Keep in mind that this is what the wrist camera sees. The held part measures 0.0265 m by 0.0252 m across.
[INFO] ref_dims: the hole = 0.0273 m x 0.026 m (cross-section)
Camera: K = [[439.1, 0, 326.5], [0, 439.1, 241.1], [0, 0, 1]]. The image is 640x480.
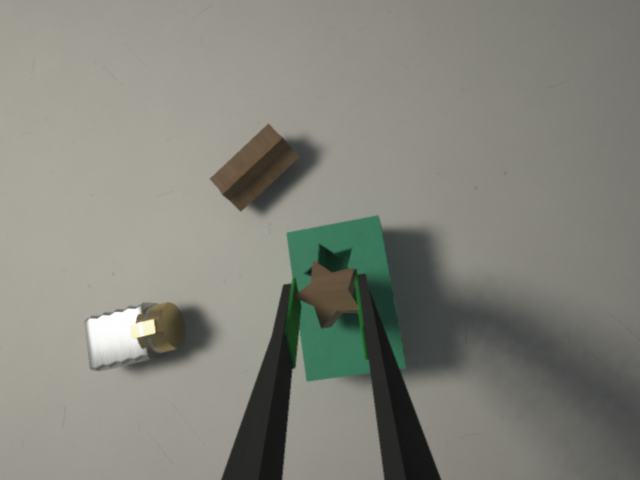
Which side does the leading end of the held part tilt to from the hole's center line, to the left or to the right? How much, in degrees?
Left, 5.1°

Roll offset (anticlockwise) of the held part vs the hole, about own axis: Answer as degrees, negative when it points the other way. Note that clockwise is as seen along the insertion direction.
-1.5

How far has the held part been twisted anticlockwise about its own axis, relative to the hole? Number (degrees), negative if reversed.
-1.5

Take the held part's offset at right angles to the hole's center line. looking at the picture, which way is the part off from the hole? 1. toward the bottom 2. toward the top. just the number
1

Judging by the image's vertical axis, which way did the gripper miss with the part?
Down

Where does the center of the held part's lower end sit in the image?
[336, 298]

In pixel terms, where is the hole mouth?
[332, 268]

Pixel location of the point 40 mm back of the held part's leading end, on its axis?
[329, 293]

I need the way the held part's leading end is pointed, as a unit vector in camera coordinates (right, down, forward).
[0.09, 0.18, 0.98]

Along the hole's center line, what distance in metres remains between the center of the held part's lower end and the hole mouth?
Can't tell exactly from nearly end-on: roughly 0.0020 to 0.0250 m. A side view would settle it.

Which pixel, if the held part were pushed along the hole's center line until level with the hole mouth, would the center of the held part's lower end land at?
[337, 299]

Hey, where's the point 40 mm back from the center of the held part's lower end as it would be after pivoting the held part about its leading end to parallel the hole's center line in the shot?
[320, 295]

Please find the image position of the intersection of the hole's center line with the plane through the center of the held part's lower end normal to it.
[330, 267]

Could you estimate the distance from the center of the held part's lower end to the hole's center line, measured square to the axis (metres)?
0.0156 m
